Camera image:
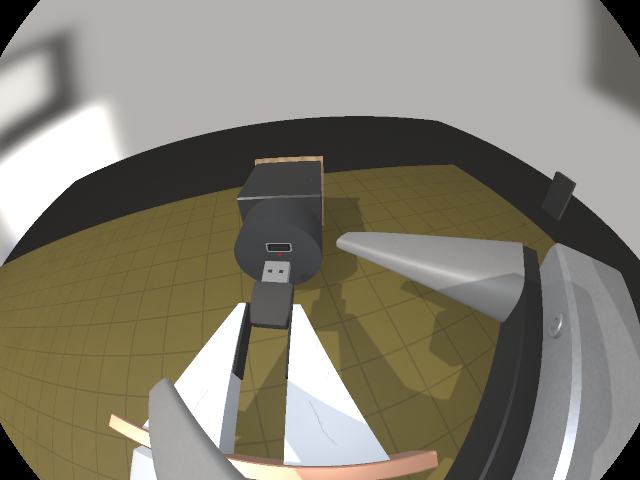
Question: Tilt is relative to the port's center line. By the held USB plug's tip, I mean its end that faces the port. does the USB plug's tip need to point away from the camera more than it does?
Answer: yes
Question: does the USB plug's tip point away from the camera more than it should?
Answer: no
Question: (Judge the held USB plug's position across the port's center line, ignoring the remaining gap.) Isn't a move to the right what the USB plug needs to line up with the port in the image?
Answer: No
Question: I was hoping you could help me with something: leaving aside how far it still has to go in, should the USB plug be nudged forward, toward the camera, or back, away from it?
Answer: back
